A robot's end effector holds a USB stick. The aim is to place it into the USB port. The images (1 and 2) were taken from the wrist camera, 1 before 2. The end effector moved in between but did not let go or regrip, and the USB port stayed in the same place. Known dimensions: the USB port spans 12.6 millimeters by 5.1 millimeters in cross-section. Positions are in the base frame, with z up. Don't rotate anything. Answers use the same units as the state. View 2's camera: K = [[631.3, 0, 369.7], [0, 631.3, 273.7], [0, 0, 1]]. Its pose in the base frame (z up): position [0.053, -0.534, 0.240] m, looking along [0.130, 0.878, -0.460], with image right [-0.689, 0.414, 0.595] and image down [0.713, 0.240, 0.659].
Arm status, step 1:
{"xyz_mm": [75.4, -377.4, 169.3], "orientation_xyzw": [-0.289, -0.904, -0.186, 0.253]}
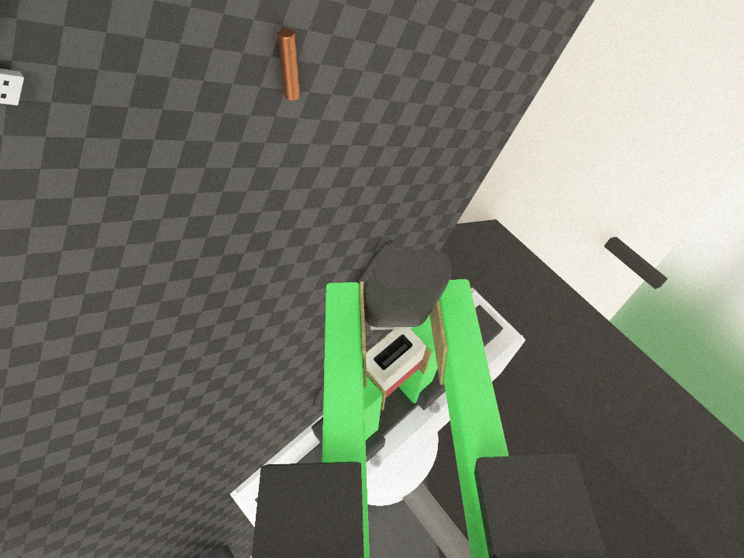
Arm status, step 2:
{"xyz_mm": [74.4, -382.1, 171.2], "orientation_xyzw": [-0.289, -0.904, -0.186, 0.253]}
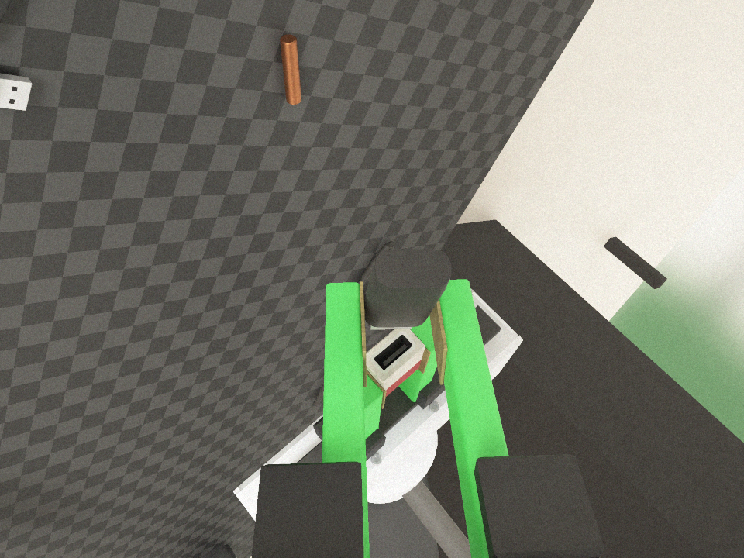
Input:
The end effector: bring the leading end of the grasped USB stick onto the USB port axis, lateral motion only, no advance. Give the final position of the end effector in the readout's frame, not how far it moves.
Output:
[74.7, -381.7, 174.3]
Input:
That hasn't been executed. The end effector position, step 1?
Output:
[75.4, -377.4, 169.3]
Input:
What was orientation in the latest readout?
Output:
[-0.289, -0.904, -0.186, 0.253]
